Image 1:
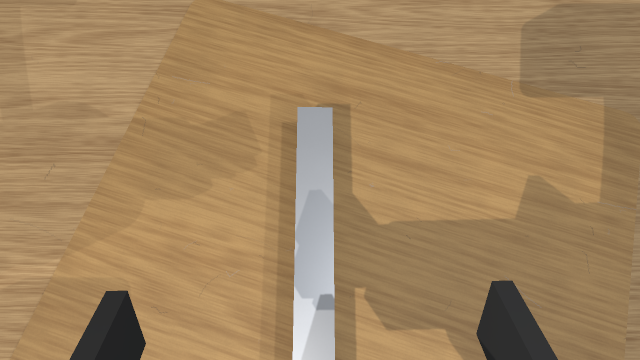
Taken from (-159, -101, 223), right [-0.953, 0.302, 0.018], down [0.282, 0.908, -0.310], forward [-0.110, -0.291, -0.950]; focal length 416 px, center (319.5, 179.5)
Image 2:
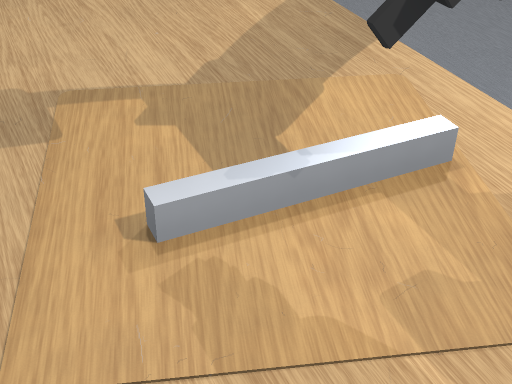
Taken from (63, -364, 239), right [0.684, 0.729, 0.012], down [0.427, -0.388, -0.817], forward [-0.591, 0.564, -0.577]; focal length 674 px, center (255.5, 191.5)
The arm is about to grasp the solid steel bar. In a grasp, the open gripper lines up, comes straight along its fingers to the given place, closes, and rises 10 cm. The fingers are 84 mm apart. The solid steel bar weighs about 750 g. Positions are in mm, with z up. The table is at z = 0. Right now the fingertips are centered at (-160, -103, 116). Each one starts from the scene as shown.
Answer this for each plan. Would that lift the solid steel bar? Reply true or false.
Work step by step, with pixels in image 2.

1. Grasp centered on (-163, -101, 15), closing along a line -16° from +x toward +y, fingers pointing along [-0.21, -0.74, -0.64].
Open fingertips: (279, 136) and (350, 204)
Their height above the table: 15 mm
Way in: clear.
The fingers overlap it by 28 mm from their tips.
Width at the pads: 18 mm
Once gripped, the pads press on it head-on.
Weight: about 750 g
Center of mass: (311, 173)
The pads can hold that.
Answer: true

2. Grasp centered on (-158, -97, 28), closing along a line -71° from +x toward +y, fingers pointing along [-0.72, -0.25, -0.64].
Open fingertips: (294, 184) and (349, 119)
Their height above the table: 28 mm
Way in: clear.
The fingers overlap it by 7 mm from their tips.
They meet a corner or a slope.
That's too steep for friction to hold.
Answer: false

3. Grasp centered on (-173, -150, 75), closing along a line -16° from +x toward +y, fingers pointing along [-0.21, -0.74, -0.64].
Open fingertips: (209, 66) and (280, 133)
Their height above the table: 75 mm
Way in: clear.
Between the pads: nothing. They close 56 mm to the side of it.
Answer: false
